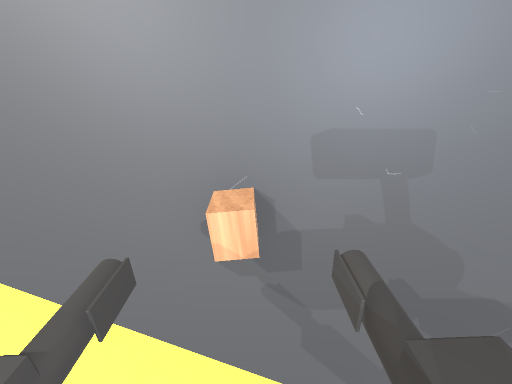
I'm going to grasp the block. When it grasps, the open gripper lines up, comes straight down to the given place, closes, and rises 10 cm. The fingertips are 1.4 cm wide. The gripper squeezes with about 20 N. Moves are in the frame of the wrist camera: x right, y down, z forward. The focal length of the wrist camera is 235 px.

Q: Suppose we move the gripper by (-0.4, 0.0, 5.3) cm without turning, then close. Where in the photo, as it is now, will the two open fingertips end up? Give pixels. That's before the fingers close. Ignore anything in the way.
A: (170, 244) and (300, 239)

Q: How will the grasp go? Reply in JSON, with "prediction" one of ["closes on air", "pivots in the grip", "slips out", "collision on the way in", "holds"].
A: {"prediction": "holds"}

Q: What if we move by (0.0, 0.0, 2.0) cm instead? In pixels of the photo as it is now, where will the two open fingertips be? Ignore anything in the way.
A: (153, 257) and (320, 251)

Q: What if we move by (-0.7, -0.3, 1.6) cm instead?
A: (135, 253) and (307, 246)

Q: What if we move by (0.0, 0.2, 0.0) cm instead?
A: (133, 276) and (332, 268)

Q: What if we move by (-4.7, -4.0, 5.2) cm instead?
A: (101, 181) and (233, 176)

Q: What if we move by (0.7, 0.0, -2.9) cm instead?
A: (108, 302) and (387, 291)

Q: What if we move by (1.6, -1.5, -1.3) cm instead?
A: (158, 241) and (387, 233)

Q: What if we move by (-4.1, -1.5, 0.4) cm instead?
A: (43, 233) and (237, 226)
